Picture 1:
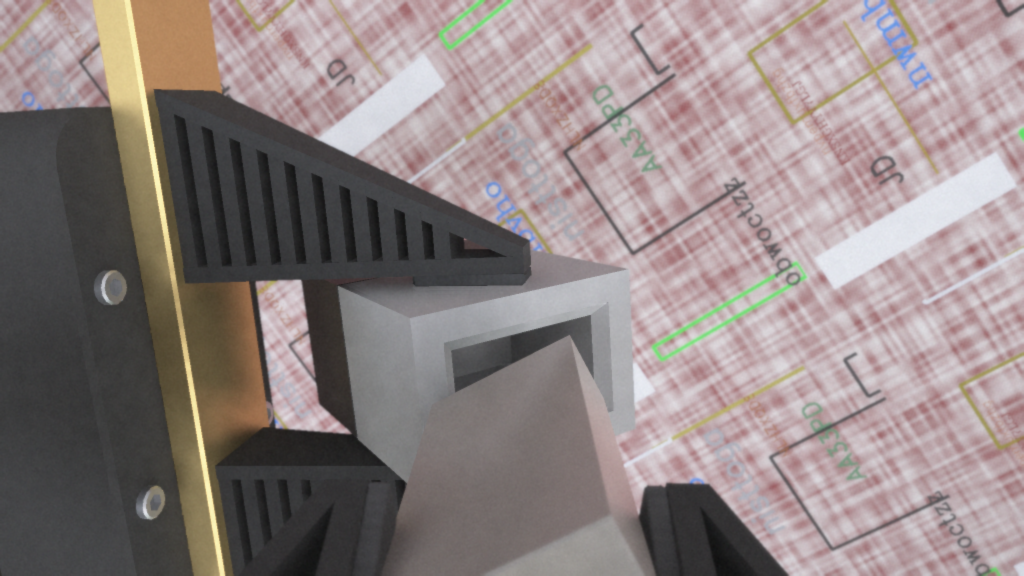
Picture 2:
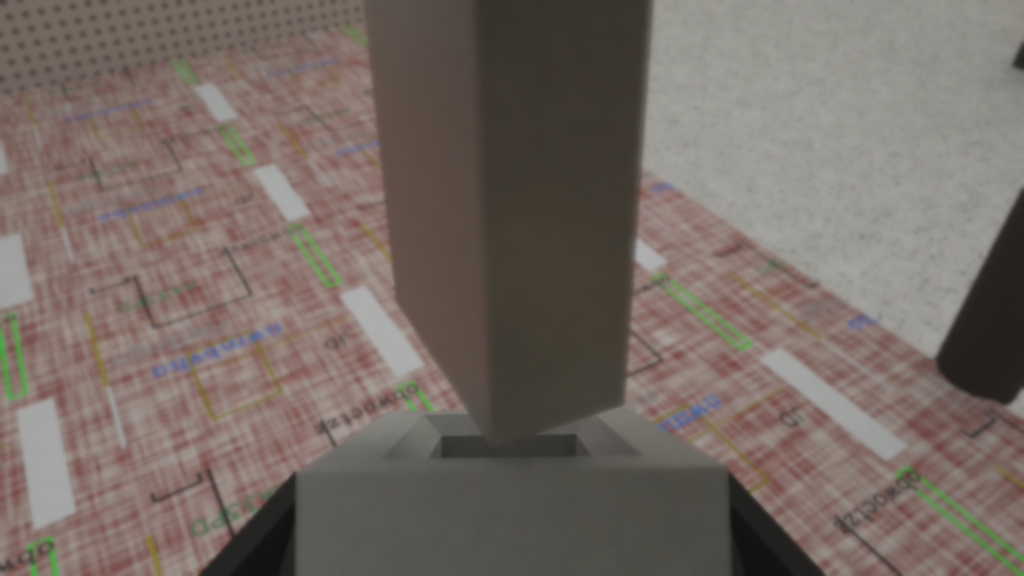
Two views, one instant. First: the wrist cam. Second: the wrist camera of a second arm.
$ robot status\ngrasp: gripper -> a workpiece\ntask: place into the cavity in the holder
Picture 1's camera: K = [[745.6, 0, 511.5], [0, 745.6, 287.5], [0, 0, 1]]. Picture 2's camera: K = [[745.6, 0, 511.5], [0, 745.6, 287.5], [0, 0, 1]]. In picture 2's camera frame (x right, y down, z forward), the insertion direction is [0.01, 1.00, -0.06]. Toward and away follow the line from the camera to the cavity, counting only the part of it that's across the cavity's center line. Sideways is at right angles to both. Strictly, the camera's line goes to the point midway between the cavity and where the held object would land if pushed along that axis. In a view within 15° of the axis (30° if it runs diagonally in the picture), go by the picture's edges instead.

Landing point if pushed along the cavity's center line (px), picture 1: (490, 386)
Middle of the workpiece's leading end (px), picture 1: (517, 400)
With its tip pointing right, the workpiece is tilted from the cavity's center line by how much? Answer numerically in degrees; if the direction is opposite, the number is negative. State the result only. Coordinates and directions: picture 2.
1
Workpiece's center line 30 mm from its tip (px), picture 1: (516, 518)
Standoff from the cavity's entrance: 7 mm
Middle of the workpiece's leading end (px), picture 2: (497, 350)
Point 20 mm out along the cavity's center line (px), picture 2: (506, 200)
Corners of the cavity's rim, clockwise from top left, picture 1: (457, 353), (598, 317), (603, 402), (466, 447)
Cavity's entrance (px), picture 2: (509, 430)
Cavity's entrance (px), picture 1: (535, 379)
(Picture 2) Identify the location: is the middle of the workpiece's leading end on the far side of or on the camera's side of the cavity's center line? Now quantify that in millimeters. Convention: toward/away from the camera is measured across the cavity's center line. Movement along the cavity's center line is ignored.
Camera's side, 8 mm
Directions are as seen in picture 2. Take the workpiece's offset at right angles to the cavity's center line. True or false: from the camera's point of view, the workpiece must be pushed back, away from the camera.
True
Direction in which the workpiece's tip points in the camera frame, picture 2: [0.02, 0.87, 0.49]
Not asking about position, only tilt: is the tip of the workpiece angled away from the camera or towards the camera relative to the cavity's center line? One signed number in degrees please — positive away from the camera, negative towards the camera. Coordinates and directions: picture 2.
33
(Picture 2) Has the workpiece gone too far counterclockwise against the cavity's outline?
Yes
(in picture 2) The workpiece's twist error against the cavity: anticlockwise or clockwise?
The twist error is anticlockwise.
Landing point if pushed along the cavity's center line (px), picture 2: (498, 443)
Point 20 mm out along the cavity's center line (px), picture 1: (626, 421)
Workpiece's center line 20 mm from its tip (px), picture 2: (489, 89)
